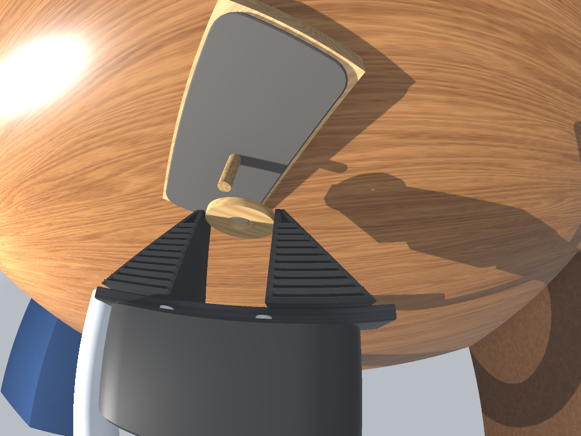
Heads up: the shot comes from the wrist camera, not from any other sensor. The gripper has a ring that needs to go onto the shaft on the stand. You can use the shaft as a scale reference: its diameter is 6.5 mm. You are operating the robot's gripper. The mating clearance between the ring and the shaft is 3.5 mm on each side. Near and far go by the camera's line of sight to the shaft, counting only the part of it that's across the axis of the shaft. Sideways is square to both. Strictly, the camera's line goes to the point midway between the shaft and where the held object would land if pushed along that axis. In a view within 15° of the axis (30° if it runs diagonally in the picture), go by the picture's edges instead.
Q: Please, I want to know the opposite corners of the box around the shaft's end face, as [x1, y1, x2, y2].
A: [217, 181, 231, 191]

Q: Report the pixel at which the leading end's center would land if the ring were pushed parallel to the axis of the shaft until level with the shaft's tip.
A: [243, 208]

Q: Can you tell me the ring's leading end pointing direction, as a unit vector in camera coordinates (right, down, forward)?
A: [0.08, -0.88, 0.47]

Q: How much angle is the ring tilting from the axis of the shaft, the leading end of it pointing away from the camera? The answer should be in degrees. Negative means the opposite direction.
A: -10.0

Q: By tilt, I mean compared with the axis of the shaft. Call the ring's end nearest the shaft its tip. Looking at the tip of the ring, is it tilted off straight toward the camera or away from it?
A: Toward

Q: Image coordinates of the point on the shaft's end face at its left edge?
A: [217, 184]

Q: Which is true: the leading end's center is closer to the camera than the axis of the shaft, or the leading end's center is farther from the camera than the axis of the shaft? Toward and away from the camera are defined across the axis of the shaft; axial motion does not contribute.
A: Farther

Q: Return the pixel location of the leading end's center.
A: [241, 216]

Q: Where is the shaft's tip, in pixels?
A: [224, 186]
